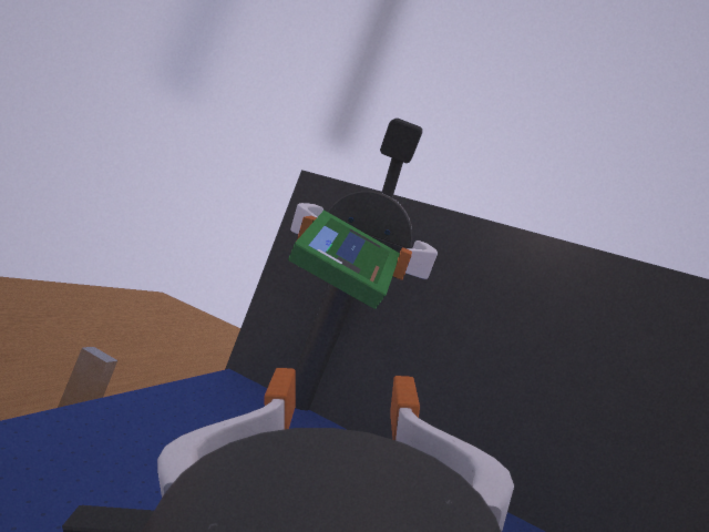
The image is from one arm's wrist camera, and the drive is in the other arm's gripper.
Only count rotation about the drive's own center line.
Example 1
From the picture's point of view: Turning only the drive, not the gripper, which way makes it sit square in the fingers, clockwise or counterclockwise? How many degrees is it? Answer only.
12° counterclockwise

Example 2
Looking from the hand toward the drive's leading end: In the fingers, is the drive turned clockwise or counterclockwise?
counterclockwise

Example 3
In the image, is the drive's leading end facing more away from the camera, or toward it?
toward

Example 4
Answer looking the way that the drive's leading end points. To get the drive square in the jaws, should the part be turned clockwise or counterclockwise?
clockwise
